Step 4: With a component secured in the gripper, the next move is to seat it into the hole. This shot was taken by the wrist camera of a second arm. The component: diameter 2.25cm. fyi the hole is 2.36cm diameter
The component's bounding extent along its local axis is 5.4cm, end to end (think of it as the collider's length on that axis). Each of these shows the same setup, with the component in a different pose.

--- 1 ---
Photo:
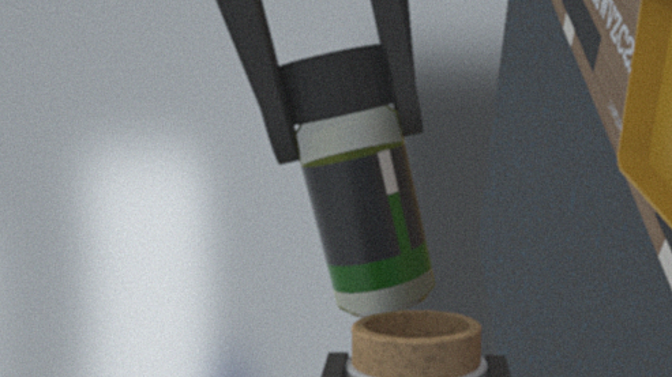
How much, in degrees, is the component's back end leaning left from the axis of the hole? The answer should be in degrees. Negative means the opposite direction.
+13

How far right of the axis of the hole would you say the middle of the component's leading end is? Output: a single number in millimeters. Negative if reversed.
-6.3

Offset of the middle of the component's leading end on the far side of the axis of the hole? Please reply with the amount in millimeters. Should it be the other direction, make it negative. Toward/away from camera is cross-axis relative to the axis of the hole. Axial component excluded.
+2.0
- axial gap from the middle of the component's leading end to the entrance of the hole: 4.8 mm

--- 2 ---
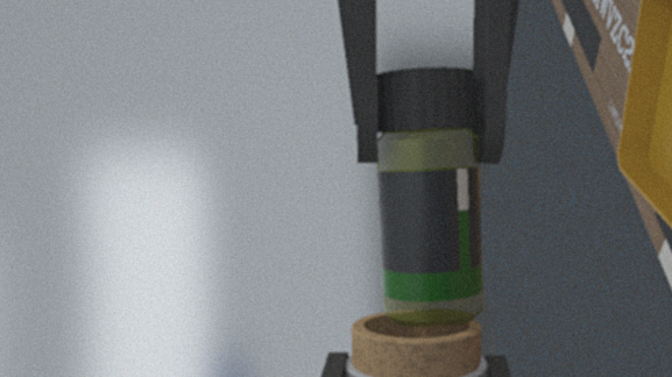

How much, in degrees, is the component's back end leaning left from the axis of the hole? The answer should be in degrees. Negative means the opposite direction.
+3

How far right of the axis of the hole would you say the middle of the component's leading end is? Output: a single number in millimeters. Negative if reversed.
+4.0

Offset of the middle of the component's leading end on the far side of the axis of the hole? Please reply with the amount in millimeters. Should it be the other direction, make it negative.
+3.4
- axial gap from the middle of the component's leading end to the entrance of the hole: 0.6 mm

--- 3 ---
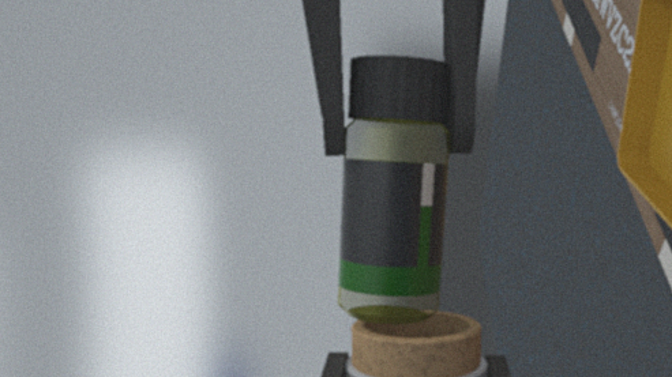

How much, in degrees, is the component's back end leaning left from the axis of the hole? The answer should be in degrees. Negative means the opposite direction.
-3

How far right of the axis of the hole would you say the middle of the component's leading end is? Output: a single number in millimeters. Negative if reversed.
-6.3

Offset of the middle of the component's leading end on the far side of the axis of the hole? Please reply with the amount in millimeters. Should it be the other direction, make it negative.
0.0
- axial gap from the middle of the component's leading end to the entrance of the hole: 2.4 mm
